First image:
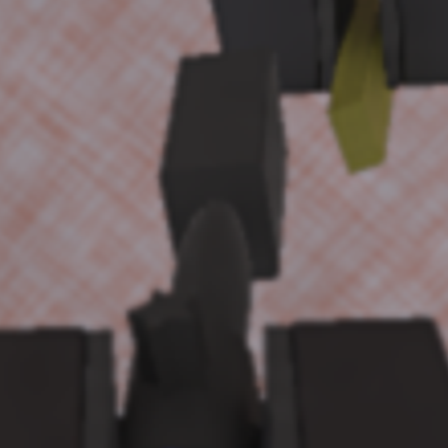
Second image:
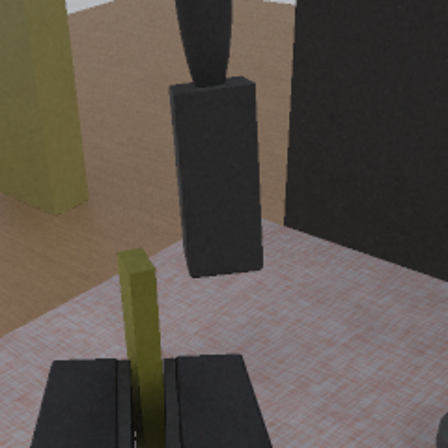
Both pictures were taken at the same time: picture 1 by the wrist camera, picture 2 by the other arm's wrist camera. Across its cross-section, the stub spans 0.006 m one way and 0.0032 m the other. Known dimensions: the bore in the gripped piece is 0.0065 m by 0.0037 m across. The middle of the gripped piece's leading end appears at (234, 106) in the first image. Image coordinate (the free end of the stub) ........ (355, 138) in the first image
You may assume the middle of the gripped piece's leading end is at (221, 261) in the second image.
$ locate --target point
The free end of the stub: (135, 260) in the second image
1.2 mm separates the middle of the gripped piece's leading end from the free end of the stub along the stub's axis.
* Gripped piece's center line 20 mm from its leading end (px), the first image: (218, 236)
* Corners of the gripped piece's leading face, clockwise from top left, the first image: (177, 54), (273, 43), (289, 155), (198, 165)
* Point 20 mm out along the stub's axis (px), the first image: (339, 229)
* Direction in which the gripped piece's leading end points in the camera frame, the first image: [0.11, -0.61, 0.78]
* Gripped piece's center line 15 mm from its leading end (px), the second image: (212, 122)
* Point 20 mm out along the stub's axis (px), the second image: (120, 85)
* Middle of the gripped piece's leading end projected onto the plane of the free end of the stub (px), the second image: (221, 270)
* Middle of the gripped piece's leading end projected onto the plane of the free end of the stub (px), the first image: (236, 101)
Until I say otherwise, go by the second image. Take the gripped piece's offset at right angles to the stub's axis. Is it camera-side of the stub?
Yes.
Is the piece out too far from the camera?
No
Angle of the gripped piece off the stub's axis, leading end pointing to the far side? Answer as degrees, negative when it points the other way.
-11
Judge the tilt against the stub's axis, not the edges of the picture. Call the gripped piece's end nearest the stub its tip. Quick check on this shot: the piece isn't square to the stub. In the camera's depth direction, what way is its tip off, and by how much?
Toward the camera, 11°
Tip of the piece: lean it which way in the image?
Left
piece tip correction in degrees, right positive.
-3
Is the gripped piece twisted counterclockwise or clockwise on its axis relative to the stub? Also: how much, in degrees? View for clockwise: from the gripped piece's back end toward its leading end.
Clockwise, 14°
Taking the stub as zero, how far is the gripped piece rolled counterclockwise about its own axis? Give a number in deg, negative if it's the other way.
-14
